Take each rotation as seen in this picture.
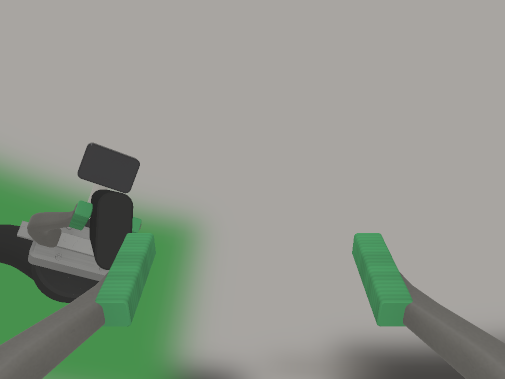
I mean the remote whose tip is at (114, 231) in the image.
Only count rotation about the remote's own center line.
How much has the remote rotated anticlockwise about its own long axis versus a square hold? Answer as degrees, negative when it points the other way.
+16
